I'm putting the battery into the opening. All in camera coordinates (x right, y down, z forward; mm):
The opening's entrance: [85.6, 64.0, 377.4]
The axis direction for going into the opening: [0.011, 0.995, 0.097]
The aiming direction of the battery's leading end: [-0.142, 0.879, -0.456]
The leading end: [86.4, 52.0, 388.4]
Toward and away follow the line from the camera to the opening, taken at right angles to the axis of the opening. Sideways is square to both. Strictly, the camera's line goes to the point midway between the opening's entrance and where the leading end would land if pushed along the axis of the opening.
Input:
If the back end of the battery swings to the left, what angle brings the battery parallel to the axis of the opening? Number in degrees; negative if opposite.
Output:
2
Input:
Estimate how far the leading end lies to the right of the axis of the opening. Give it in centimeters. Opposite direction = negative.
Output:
-0.19
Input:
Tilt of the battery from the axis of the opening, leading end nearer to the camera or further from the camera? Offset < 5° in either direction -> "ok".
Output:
nearer
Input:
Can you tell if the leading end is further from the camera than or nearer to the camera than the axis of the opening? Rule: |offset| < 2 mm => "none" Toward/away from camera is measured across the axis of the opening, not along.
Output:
further
